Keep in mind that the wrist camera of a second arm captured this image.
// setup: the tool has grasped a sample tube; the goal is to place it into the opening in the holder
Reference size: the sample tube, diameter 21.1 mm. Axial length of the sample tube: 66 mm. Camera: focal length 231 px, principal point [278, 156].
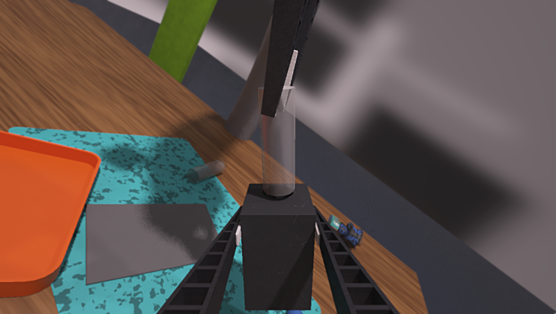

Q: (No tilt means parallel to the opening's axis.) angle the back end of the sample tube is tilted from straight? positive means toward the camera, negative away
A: +6°
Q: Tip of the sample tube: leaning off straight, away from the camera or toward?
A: Away
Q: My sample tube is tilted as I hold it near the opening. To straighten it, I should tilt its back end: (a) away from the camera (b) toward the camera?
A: a
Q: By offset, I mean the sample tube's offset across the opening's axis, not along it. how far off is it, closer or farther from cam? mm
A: closer, 5 mm
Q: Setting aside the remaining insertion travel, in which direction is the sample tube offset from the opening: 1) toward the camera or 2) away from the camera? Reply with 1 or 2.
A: 1
